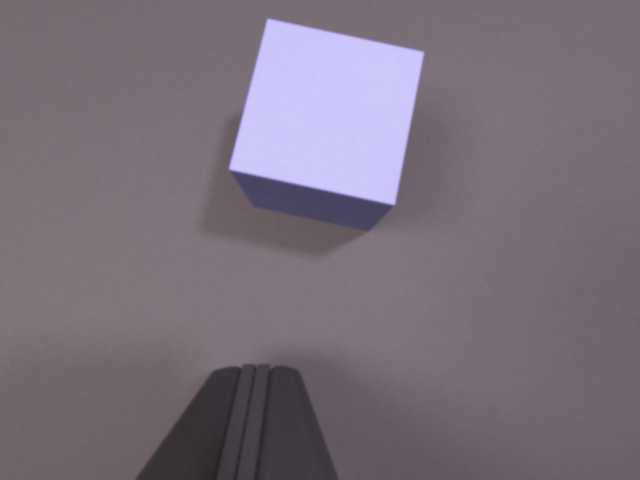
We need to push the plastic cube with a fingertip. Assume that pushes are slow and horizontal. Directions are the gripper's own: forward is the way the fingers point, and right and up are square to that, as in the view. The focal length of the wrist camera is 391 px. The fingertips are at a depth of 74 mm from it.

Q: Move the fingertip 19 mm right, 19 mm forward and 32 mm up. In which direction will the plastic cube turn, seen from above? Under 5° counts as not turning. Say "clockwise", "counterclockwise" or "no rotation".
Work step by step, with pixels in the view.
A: The push goes from [257, 381] to [355, 187].
In the view, it goes mostly up.
The center of mass is at [326, 140]. Projected to the push's height, it's at [325, 149].
The push's line passes right of the center of mass.
Pushing up, right of the center of mass, turns it counterclockwise.
Answer: counterclockwise

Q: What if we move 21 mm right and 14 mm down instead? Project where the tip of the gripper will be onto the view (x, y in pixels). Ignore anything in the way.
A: [367, 435]

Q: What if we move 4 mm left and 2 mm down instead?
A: [236, 391]

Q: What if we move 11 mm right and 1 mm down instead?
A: [318, 385]
